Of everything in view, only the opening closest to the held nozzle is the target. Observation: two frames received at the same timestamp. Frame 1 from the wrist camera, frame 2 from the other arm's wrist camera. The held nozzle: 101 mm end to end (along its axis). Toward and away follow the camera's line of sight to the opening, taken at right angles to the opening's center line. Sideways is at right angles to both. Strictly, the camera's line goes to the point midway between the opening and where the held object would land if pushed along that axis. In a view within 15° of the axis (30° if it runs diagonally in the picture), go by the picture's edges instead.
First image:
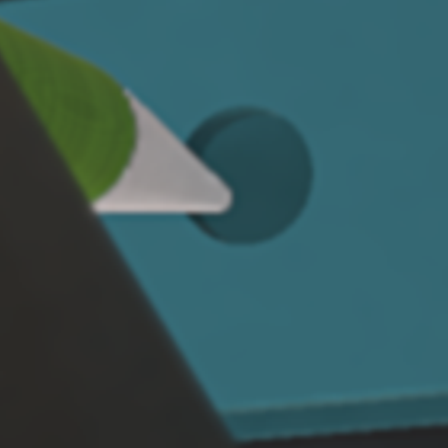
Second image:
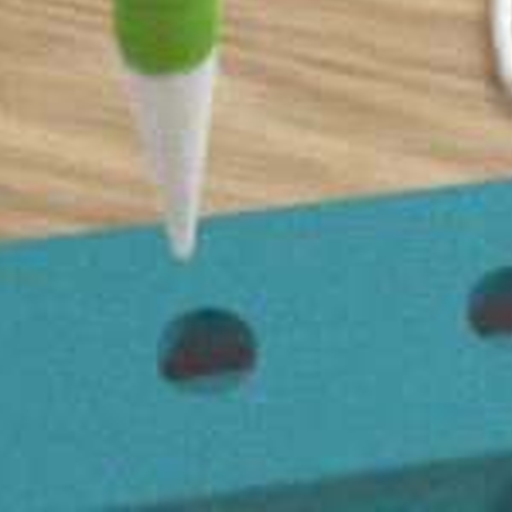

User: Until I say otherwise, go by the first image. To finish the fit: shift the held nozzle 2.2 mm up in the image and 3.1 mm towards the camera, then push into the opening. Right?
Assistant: Not yet. That move goes the wrong way. Shift the held nozzle 2.2 mm up in the image and 3.1 mm away from the camera. Then guide it straight in.
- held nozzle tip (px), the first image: [218, 197]
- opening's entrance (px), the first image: [243, 175]
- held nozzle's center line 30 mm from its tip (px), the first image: [79, 141]
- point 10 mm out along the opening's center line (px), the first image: [205, 158]
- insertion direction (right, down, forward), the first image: [0.43, 0.16, 0.89]
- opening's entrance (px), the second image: [206, 351]
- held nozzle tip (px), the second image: [182, 250]
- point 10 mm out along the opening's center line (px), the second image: [203, 296]
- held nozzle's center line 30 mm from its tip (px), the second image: [169, 58]
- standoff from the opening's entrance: 13.4 mm
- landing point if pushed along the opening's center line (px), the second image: [187, 324]
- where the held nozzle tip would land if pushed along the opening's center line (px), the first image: [269, 218]
